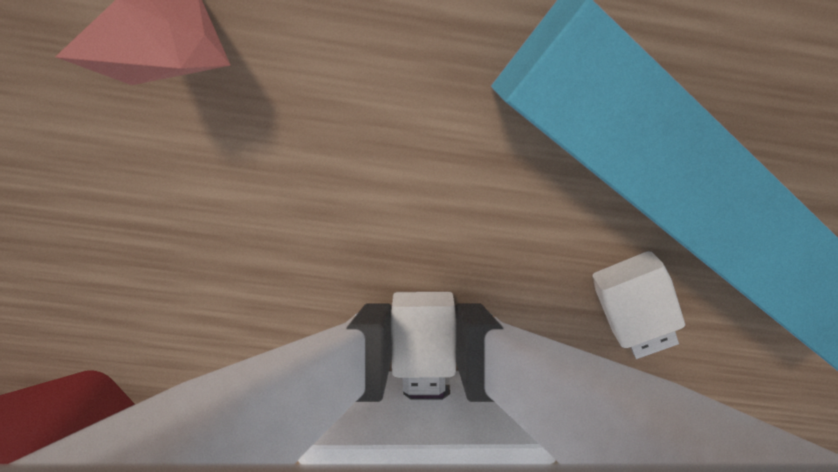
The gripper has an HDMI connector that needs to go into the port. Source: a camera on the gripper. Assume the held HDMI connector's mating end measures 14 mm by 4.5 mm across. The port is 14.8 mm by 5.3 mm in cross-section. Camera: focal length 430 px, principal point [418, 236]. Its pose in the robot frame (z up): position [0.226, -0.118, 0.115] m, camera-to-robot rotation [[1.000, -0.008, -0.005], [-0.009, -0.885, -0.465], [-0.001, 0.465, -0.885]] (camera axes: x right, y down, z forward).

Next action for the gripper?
Swing the HDMI connector's rear end 8° toward the camera, pivoting on its leading end. Move the HDMI connector 0.001 m right and 0.001 m away from the camera. Then push it straight in.
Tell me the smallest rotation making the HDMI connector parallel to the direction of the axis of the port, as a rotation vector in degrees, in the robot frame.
[8, 0, 0]
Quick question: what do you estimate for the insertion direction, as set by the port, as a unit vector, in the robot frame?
[0.00, -1.00, 0.00]
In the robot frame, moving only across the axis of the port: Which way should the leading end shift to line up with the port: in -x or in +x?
+x
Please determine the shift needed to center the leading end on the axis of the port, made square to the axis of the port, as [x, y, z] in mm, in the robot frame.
[0.9, 0.0, -1.0]
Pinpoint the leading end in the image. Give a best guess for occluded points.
[424, 390]
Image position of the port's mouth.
[426, 392]
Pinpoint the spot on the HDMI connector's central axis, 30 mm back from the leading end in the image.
[423, 311]
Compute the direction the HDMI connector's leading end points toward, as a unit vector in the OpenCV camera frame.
[0.01, 0.94, 0.34]
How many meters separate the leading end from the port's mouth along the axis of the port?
0.002 m
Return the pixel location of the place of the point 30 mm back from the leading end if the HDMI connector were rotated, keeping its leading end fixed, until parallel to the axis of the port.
[423, 319]
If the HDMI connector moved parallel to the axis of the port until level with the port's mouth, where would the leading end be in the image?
[424, 394]
